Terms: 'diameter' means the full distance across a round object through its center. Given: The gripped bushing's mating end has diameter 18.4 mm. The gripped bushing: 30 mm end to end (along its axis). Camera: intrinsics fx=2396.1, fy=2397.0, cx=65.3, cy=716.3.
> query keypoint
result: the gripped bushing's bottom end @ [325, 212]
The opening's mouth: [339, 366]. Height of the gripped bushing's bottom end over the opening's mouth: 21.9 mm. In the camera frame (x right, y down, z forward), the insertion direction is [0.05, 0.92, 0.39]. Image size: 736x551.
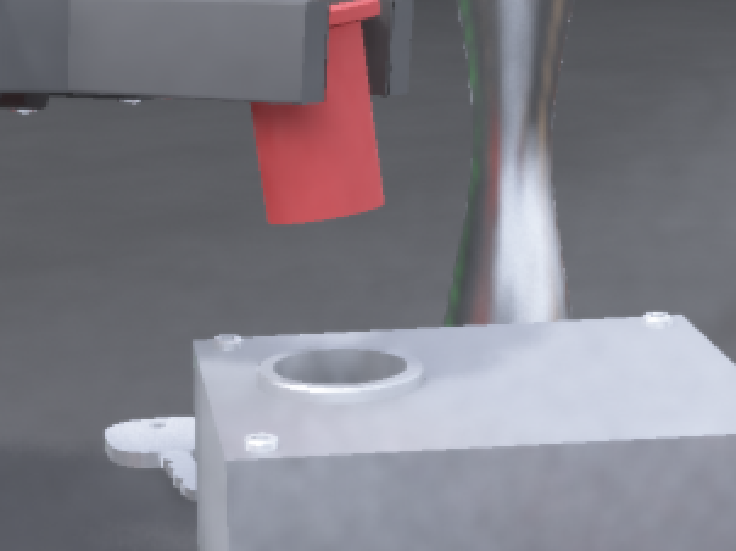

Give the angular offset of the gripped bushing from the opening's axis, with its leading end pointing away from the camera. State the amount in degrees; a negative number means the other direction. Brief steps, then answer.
Leading end at [325, 212]
10 mm back along its center line: [316, 148]
If it were straight, that would be at [325, 148]
The difference has a component of 1.0 px further from the camera
At about 1.16 px/mm, that's 1.0 / 1.16 = 0.9 mm
Its back end leans asin(0.9 / 10) = 5° that way, so its leading end points nearer to the camera
=> -5
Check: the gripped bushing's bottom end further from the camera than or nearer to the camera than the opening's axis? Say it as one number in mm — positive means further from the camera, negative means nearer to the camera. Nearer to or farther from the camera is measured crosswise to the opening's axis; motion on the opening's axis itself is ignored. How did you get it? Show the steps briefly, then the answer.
Leading end at [325, 212], opening at [339, 366]
Gap along the axis ≈ 21.9 mm
Pushed straight in, it lands at [326, 348]
Its miss has a component of 17.9 px further from the camera
Scale that way ≈ 1.64 px/mm
Offset = 17.9 / 1.64 = 10.9 mm
=> 10.9
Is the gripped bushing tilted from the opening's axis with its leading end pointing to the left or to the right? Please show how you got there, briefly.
Leading end at [325, 212]
10 mm back along its center line: [316, 148]
If it were straight, that would be at [325, 148]
The difference has a component of 8.6 px to the left
At about 6.45 px/mm, that's 8.6 / 6.45 = 1.3 mm
Its back end leans asin(1.3 / 10) = 7° that way, so its leading end points to the right
=> right
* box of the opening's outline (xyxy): [272, 348, 407, 384]
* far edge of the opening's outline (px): [339, 348]
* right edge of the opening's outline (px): [407, 364]
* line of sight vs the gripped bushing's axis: 83°
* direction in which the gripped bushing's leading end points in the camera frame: [0.17, 0.94, 0.30]
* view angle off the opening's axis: 75°
